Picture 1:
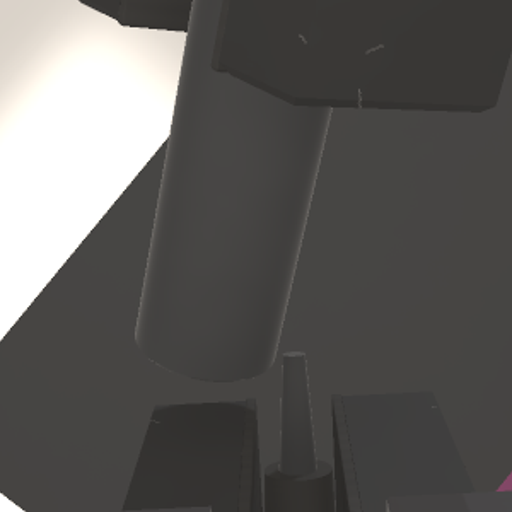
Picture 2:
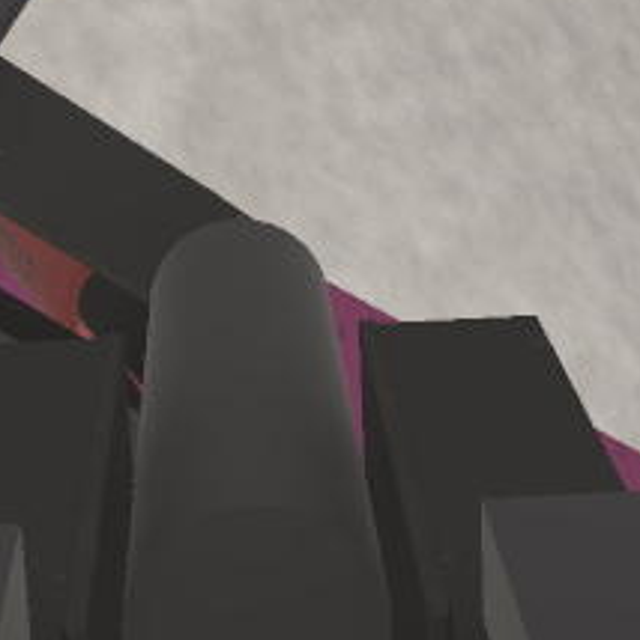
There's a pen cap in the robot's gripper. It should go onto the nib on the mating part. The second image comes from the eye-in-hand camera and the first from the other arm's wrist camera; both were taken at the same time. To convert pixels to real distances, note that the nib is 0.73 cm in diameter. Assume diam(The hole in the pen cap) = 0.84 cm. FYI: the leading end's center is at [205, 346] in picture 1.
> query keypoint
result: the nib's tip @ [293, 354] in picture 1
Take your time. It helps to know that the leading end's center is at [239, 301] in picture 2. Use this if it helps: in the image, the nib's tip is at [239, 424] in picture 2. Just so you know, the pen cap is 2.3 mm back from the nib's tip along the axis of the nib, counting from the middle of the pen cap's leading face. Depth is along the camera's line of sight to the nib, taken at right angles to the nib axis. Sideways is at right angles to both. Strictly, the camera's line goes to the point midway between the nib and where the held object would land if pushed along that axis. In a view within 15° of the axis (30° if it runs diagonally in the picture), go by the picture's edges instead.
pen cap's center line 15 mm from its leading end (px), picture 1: [237, 186]
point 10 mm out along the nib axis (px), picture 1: [289, 249]
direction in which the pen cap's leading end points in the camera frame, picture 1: [-0.21, 0.93, 0.31]
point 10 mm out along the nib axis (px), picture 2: [297, 484]
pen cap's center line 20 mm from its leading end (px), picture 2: [246, 434]
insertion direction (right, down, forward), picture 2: [-0.38, -0.15, 0.91]
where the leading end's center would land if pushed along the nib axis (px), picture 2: [226, 290]
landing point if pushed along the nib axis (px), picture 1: [206, 372]
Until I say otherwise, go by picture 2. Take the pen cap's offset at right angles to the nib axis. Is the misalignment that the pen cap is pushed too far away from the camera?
No
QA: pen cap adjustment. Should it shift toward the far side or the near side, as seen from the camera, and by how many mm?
Far side, 8 mm
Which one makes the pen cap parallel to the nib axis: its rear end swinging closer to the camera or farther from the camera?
farther
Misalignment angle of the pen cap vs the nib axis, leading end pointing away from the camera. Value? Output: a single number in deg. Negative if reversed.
14
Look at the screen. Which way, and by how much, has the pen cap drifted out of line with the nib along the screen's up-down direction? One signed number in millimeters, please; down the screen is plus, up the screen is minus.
-6 mm
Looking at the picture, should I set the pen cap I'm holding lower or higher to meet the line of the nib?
lower
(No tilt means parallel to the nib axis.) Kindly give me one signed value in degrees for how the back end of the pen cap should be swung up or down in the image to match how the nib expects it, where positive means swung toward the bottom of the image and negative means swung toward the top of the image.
-17°
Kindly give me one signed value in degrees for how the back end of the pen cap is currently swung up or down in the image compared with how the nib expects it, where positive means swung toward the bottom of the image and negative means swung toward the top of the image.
+17°
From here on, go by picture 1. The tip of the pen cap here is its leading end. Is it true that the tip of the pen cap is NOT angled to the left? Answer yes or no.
no
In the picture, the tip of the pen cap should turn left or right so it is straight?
right
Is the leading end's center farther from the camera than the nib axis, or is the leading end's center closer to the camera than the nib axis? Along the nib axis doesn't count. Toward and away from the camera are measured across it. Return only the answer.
closer
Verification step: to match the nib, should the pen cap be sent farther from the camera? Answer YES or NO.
YES
